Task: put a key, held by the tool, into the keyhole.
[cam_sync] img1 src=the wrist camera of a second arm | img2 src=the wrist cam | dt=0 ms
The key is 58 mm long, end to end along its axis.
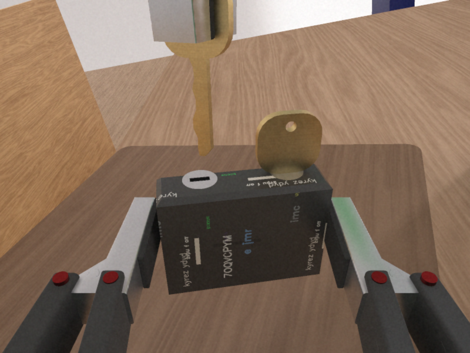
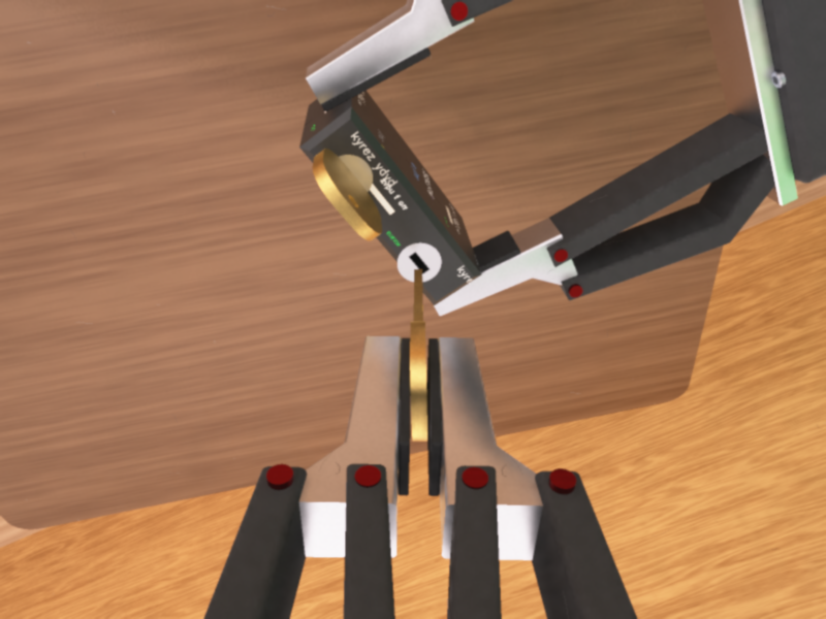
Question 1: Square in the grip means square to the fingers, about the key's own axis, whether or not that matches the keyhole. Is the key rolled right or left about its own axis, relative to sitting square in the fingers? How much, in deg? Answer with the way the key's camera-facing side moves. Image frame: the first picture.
Right, 3°

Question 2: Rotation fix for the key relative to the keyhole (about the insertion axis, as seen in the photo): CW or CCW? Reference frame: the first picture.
CCW

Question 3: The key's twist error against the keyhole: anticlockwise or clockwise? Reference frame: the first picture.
The twist error is clockwise.

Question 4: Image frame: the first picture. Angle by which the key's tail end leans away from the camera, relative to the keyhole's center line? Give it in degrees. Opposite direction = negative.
6

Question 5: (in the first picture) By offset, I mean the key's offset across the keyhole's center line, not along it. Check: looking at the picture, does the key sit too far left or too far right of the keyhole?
Too far right

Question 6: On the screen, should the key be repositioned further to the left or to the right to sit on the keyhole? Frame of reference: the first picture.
It should be repositioned further to the left.
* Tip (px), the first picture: (203, 154)
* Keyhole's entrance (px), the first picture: (199, 179)
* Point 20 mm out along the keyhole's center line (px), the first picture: (196, 130)
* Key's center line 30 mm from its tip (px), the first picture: (198, 69)
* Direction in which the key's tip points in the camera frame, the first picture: [0.02, 0.89, 0.45]
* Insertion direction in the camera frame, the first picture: [0.01, 0.85, 0.53]
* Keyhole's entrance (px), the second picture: (419, 263)
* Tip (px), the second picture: (418, 274)
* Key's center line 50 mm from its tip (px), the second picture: (419, 392)
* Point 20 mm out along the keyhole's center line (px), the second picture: (425, 296)
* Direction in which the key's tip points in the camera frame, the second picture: [0.00, -0.57, 0.82]
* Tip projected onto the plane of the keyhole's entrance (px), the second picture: (415, 258)
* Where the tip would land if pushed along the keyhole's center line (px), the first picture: (205, 178)
